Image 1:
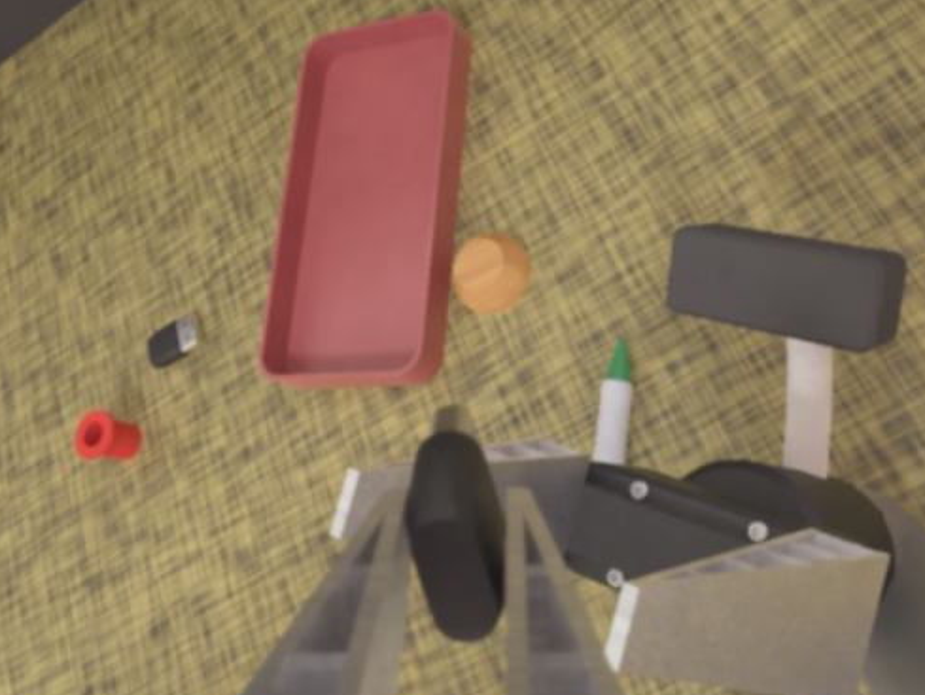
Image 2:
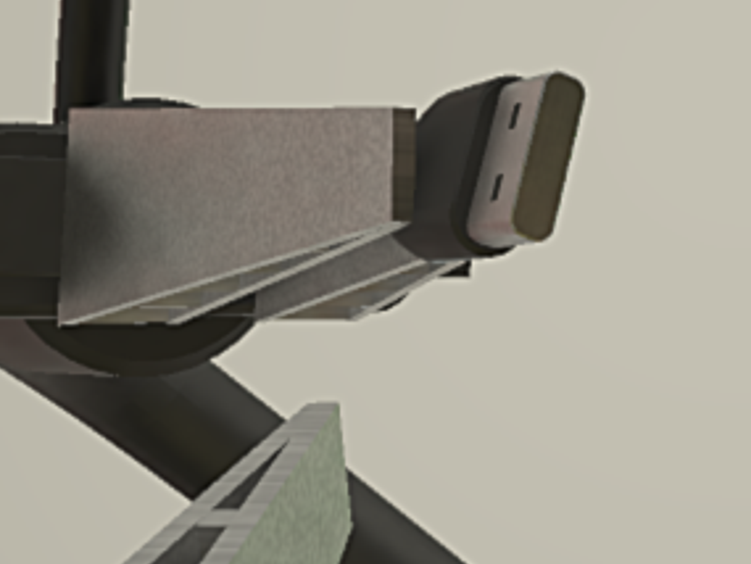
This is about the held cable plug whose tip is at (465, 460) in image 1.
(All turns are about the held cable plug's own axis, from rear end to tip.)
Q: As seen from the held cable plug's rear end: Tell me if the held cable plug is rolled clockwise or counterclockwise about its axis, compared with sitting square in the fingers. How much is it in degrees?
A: Counterclockwise, 15°
